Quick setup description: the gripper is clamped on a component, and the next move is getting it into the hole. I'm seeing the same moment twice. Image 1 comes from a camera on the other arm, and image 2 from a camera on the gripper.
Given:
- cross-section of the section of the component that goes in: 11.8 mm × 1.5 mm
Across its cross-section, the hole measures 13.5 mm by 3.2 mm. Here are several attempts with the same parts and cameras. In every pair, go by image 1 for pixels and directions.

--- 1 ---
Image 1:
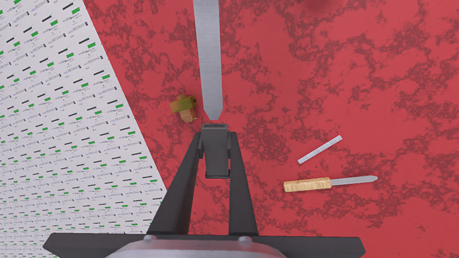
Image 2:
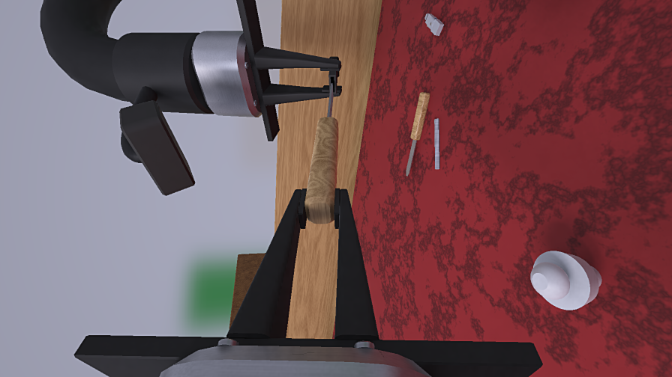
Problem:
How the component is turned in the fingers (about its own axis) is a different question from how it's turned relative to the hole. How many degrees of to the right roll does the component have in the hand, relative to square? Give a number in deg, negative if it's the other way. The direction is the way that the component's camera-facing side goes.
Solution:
0.0
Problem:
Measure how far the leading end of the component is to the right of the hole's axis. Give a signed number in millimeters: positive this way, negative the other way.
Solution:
0.0
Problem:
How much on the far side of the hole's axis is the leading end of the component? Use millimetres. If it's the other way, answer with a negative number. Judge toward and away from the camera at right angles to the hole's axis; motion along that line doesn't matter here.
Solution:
0.0
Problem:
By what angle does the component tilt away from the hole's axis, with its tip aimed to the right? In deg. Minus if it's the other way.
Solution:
0.0
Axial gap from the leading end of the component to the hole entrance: 4.6 mm

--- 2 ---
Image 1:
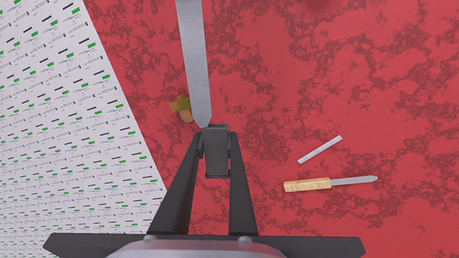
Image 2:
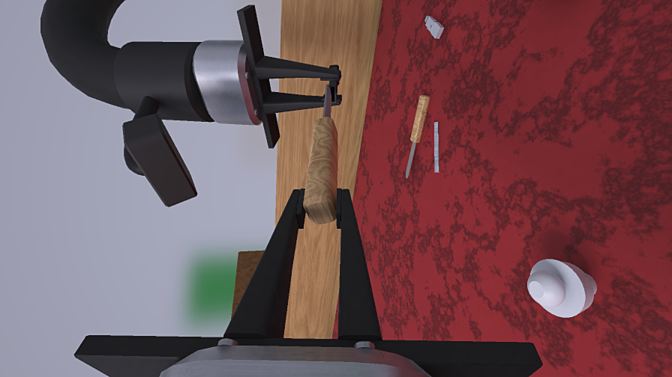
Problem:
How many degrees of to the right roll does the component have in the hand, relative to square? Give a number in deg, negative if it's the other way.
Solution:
14.2
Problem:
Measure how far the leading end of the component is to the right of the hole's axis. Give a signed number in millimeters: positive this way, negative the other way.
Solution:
-7.1
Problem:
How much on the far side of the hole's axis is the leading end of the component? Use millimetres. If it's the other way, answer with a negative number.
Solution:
-1.8
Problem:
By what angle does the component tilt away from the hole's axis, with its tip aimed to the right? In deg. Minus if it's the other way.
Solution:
0.9
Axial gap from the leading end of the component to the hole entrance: 0.7 mm

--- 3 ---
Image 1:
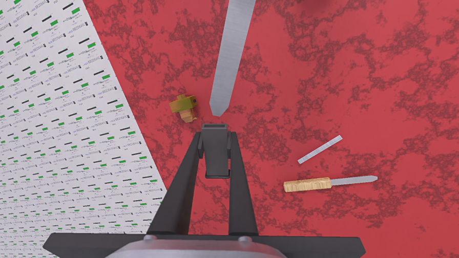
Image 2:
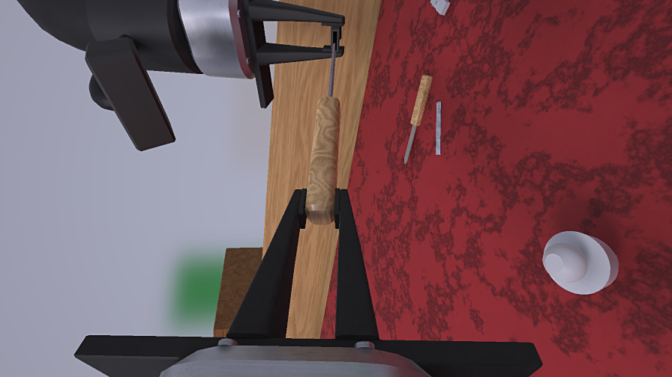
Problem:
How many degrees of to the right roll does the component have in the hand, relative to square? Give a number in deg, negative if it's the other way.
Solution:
0.1
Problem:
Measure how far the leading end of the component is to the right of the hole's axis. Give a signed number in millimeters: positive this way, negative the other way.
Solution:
1.7
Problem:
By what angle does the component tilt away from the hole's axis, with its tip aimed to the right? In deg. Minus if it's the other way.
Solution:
-13.9
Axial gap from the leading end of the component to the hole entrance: 7.6 mm
